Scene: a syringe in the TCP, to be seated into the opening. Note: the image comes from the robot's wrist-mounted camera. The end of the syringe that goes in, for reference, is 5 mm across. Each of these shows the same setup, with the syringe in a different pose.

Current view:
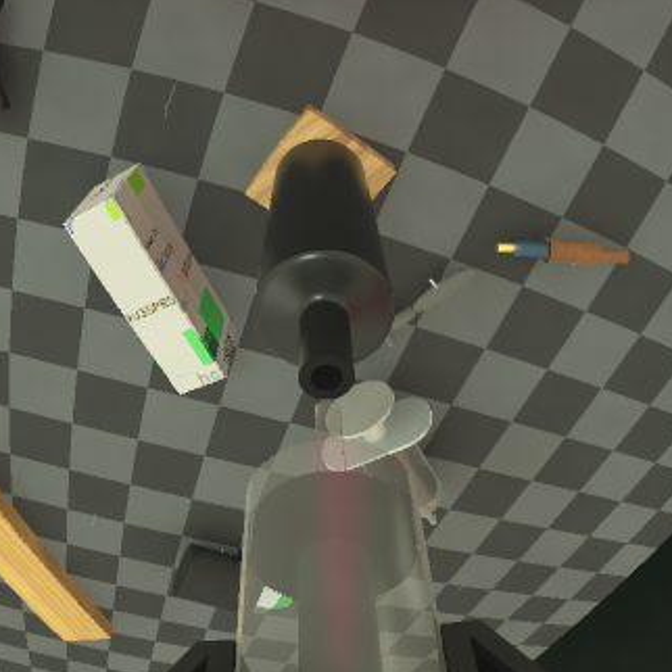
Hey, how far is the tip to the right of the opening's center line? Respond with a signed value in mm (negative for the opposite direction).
0.0

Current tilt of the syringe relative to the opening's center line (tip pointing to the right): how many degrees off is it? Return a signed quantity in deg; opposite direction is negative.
0
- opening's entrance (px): (326, 378)
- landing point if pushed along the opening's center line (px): (326, 378)

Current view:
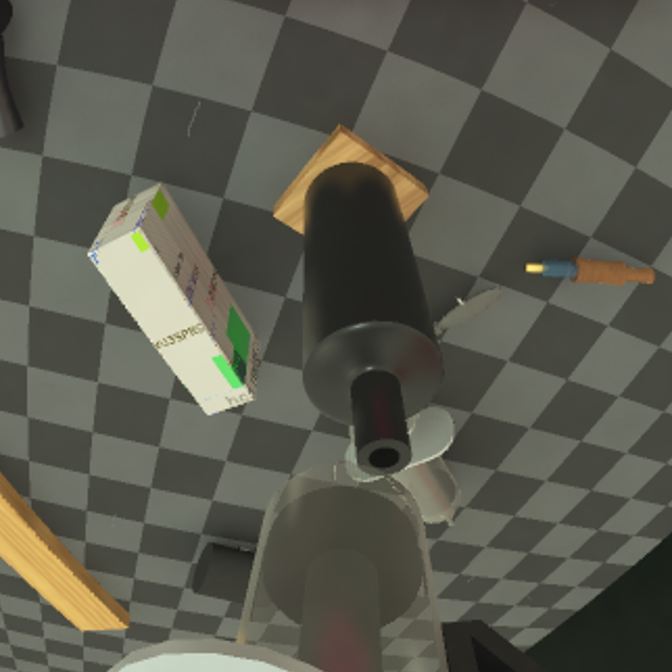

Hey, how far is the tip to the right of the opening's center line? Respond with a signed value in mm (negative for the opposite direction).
-7.1

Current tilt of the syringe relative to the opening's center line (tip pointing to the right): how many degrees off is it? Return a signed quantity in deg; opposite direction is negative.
2
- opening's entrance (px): (384, 458)
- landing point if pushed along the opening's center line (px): (344, 462)

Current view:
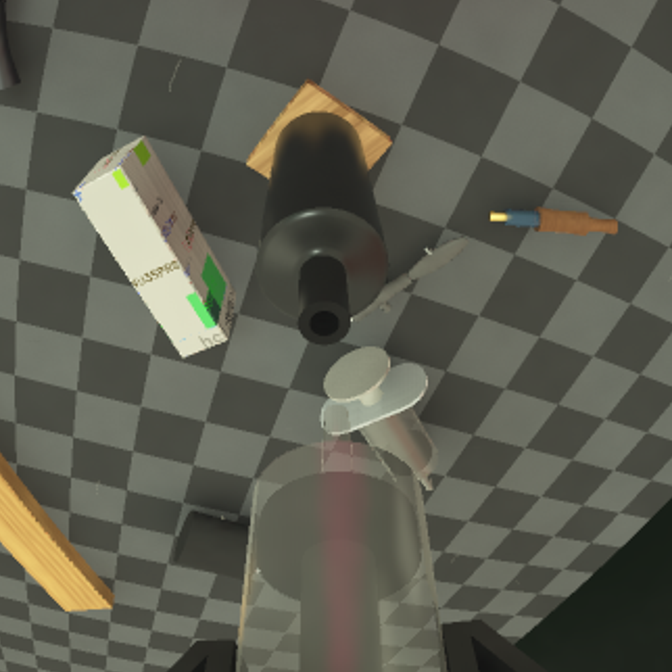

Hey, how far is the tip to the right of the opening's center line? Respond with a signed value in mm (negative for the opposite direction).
1.3

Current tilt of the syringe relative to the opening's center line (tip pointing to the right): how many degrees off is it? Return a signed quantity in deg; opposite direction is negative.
2
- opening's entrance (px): (324, 323)
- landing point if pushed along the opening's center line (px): (332, 341)

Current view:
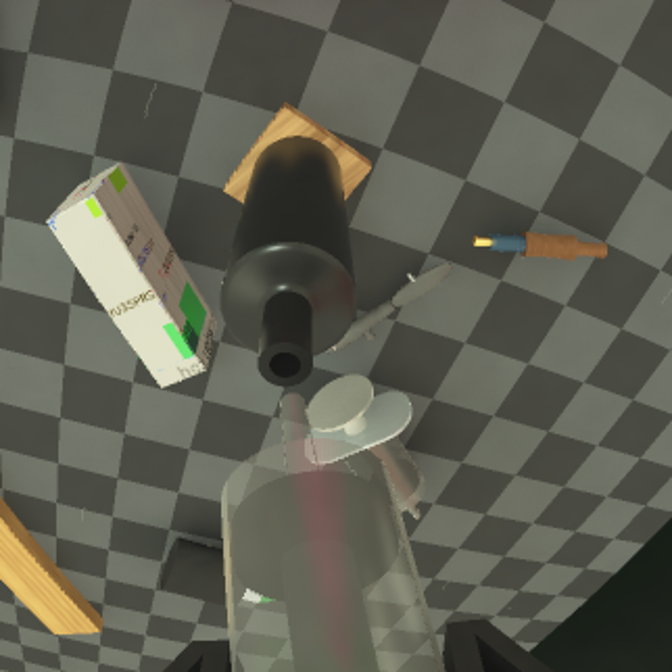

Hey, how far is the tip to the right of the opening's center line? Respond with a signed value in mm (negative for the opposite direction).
1.5

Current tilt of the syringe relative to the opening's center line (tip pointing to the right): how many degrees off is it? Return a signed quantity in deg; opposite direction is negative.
-7
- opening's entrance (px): (285, 365)
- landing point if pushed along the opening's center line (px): (293, 356)

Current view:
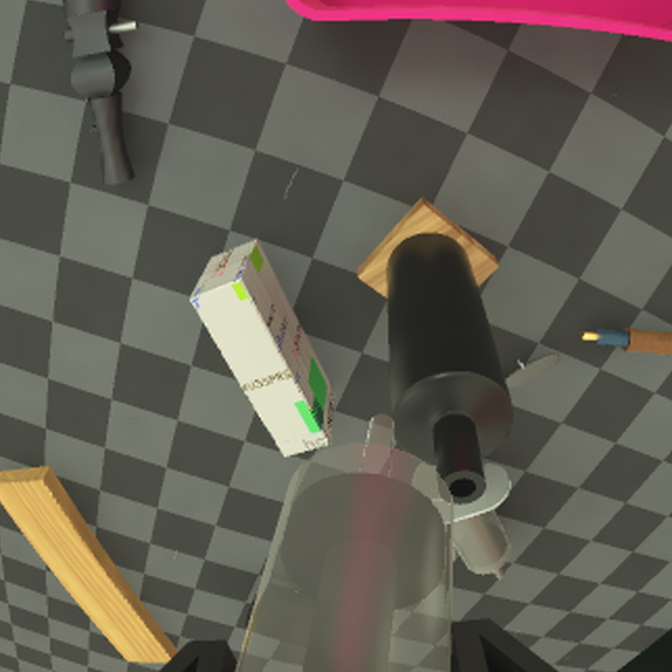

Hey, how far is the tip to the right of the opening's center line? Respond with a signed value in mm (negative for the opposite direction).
-13.7

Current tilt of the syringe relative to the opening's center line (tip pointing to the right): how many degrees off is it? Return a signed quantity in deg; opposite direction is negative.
5
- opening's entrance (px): (462, 488)
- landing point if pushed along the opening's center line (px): (382, 391)

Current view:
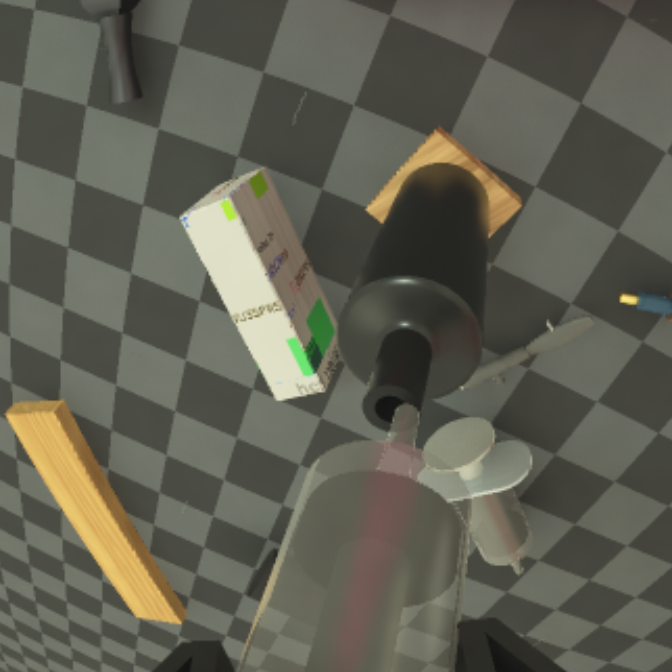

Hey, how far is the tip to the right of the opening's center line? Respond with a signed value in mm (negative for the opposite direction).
2.7

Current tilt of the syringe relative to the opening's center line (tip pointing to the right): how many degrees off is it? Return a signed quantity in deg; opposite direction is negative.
0
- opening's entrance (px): (391, 409)
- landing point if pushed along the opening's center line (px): (408, 409)

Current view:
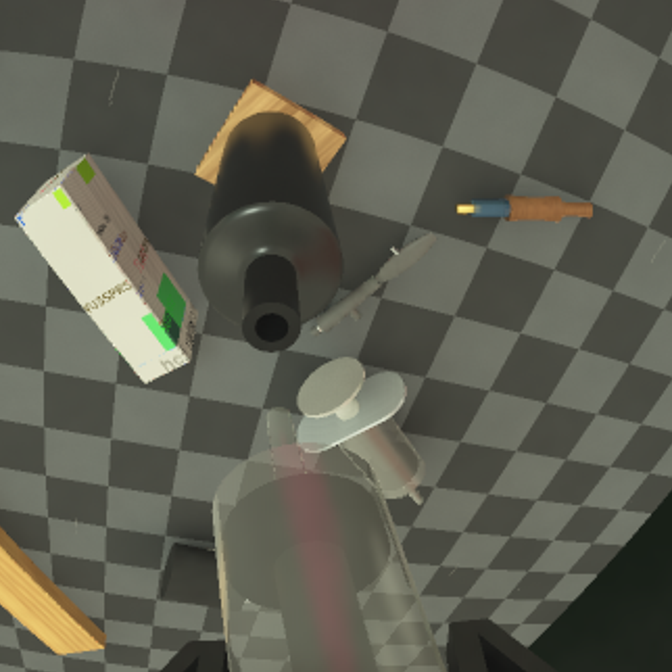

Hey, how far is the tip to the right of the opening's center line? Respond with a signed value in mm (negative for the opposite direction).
0.6

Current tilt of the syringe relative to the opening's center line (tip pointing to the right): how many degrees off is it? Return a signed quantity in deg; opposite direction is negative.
-6
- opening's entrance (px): (271, 327)
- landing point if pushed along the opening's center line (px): (276, 378)

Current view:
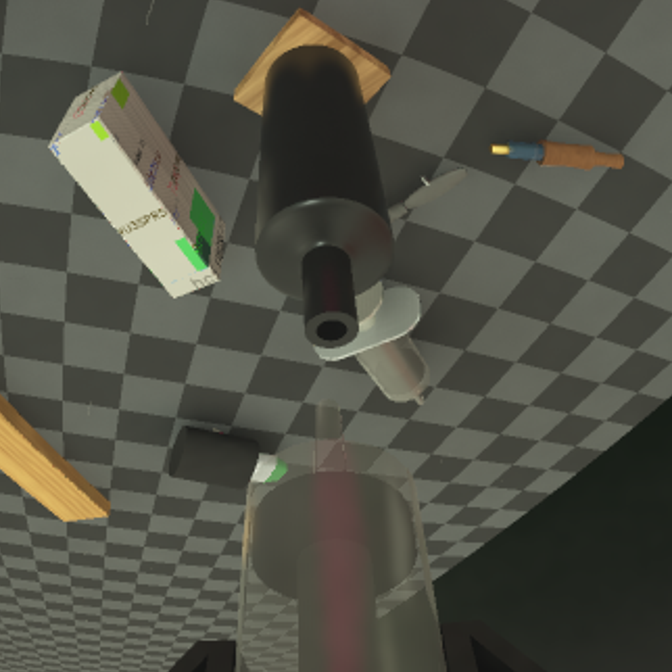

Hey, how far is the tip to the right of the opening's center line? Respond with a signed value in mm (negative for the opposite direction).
-1.8

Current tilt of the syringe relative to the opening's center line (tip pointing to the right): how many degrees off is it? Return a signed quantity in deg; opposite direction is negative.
1
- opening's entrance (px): (331, 330)
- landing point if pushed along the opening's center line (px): (321, 329)
